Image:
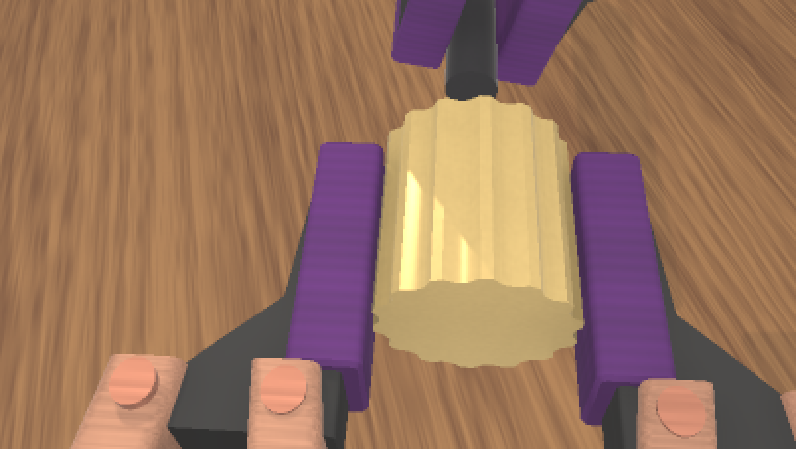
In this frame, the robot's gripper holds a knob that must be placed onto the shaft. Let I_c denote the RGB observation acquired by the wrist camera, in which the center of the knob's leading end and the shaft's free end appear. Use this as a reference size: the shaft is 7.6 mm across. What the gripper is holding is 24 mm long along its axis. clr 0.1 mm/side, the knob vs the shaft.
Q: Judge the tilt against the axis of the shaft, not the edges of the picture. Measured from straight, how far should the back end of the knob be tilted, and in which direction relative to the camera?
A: 5°, toward the camera
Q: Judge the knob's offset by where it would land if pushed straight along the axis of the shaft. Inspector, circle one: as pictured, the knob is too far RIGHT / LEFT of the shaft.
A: Right
